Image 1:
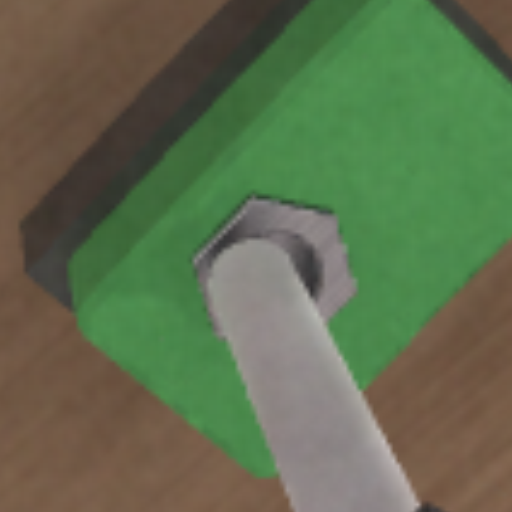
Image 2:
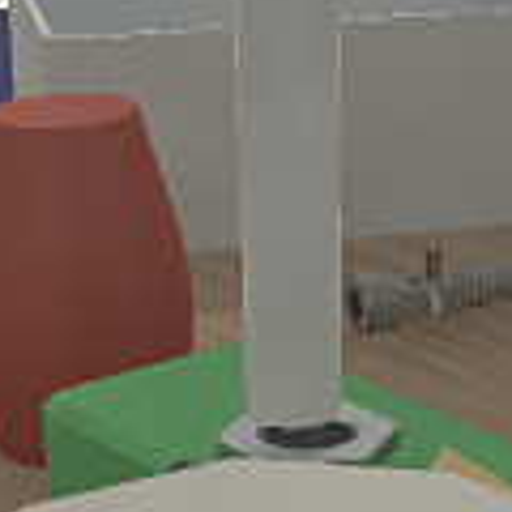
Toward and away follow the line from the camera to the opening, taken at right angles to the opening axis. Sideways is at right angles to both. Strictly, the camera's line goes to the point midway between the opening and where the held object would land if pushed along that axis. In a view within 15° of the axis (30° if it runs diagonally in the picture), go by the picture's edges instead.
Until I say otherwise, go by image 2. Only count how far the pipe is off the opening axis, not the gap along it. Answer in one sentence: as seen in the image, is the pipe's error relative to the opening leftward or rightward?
Its error is leftward.
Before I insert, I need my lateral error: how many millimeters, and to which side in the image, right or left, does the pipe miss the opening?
2 mm, left
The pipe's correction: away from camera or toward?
Away from the camera.
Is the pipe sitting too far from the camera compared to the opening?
No
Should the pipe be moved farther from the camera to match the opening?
Yes
